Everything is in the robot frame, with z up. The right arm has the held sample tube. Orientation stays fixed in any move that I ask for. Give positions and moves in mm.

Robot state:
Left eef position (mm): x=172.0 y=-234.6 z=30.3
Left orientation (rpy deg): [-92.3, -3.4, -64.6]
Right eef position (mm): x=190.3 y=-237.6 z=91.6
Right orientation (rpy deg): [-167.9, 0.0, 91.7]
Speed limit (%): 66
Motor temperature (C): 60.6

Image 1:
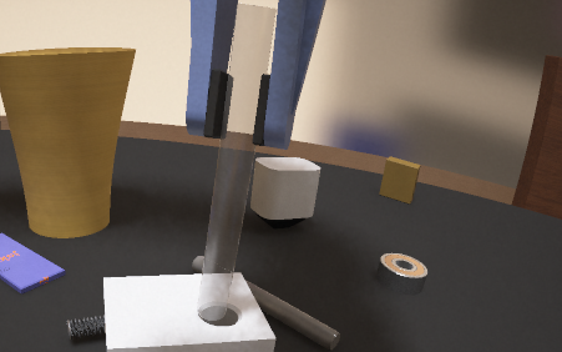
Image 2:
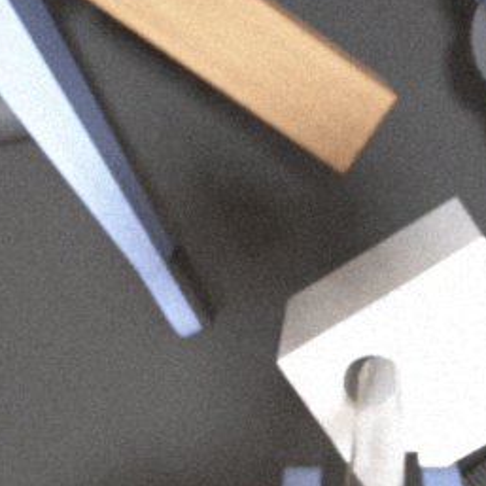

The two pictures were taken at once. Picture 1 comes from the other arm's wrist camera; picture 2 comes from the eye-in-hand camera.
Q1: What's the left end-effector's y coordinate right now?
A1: -234.6 mm

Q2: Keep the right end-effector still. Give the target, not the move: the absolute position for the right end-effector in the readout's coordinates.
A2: x=190.3 y=-237.6 z=91.6

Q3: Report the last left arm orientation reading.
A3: [-92.3, -3.4, -64.6]
